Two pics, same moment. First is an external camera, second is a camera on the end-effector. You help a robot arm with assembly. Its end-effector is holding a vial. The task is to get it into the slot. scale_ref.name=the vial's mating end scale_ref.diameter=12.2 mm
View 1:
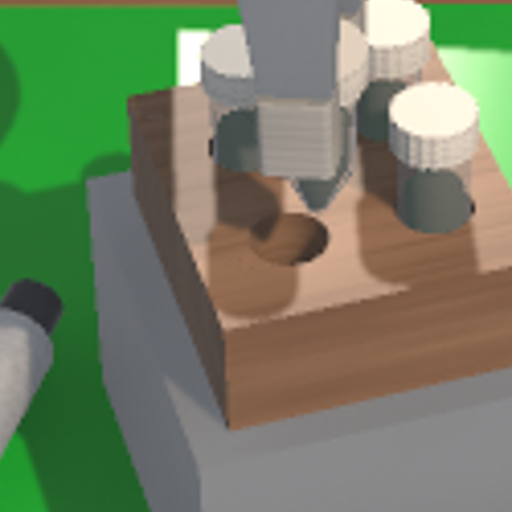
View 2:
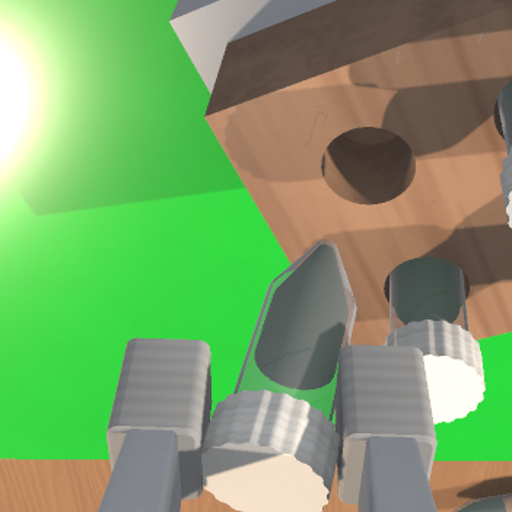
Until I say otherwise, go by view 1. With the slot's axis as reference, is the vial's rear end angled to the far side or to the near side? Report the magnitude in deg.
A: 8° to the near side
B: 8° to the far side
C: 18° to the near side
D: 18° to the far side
A

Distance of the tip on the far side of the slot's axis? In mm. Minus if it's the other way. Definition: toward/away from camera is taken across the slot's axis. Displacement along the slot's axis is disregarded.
-6.3
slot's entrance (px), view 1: (289, 238)
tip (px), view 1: (316, 207)
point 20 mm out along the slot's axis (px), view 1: (285, 148)
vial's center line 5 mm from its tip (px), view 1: (317, 187)
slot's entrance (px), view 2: (368, 167)
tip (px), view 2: (326, 247)
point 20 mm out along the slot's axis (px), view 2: (365, 254)
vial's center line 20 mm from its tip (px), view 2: (296, 354)
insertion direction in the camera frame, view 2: [0.09, -0.63, 0.77]
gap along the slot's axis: 12.0 mm
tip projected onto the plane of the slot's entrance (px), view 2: (330, 196)
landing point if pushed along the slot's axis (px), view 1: (318, 261)
